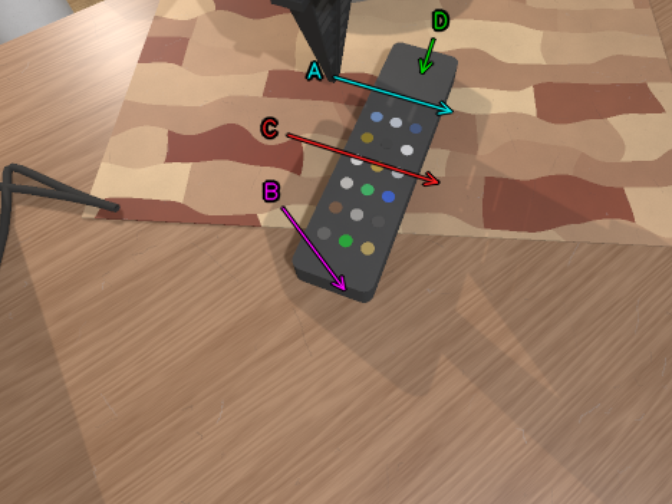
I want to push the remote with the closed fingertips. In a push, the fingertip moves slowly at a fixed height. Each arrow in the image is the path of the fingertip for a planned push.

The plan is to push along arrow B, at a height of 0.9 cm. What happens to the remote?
It slides, and turns counterclockwise by about 15° (seen from above).
